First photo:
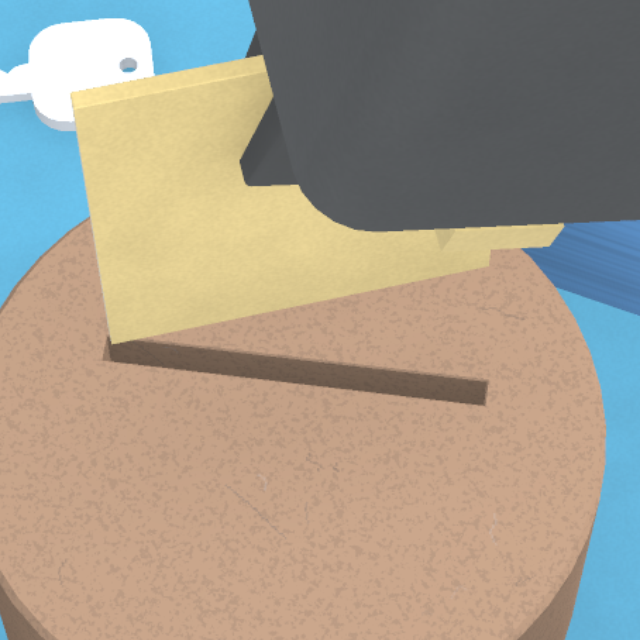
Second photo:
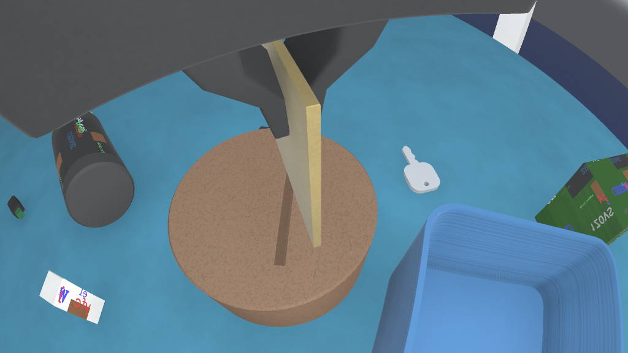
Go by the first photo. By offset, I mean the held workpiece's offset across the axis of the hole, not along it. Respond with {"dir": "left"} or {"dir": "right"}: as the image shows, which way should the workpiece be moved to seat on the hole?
{"dir": "left"}
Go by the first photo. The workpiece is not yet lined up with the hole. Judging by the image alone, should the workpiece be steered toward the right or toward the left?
Toward the left
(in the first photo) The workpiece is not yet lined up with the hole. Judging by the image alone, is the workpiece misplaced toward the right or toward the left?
Toward the right
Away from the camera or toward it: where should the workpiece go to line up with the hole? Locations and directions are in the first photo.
Toward it
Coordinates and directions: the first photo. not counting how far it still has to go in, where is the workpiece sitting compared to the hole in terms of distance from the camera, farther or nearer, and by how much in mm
farther, 5 mm
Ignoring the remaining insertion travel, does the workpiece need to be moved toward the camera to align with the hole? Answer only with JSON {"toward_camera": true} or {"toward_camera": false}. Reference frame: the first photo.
{"toward_camera": true}
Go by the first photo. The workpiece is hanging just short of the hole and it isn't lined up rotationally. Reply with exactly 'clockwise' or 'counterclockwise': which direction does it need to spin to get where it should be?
clockwise
